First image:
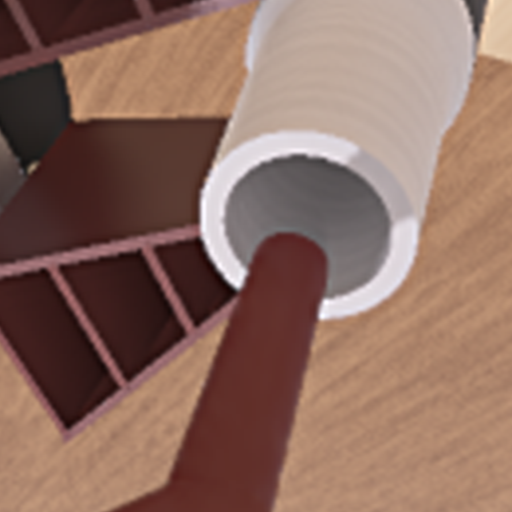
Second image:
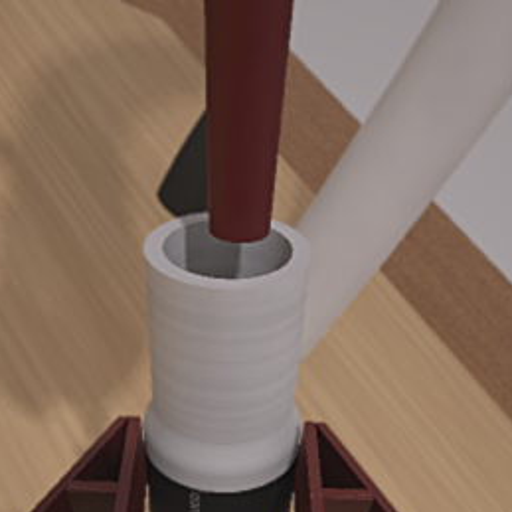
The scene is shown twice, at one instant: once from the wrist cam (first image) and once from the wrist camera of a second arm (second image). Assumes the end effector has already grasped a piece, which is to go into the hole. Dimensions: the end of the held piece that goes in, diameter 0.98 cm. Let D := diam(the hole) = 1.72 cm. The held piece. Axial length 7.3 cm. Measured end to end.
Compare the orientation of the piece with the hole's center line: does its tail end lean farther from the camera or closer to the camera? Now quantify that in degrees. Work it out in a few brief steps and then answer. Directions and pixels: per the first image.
Tip at (291, 265)
30 mm back along its center line: (224, 480)
If it were straight, that would be at (224, 480)
The difference has a component of 0.3 px closer to the camera
At about 7.62 px/mm, that's 0.3 / 7.62 = 0.0 mm
Its tail end leans asin(0.0 / 30) = 0° that way
Answer: 0 deg
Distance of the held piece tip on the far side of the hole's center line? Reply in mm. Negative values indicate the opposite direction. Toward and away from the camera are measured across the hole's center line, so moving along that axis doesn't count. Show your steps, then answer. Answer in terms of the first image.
The first image: tip at (291, 265), hole at (306, 230)
The second image: tip at (239, 229), hole at (227, 247)
Let g be the gap along the axis, d the offset away from the first image's camera, and s the offset to the right in the first image
s ≈ -0.5 mm
In the first image it looks 3.6 mm out along the axis: 0.61 g + 0.79 d = 3.6
In the second image it looks 2.2 mm out along the axis: 0.9 g - 0.25 d + 0.35 s = 2.2
Solving: g = 3.2 mm, d = 2.1 mm
Answer: +2.1
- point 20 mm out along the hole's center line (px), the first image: (266, 364)
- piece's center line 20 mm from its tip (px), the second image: (246, 49)
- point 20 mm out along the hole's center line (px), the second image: (233, 78)
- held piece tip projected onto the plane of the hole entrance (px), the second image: (238, 253)
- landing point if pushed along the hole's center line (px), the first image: (297, 245)
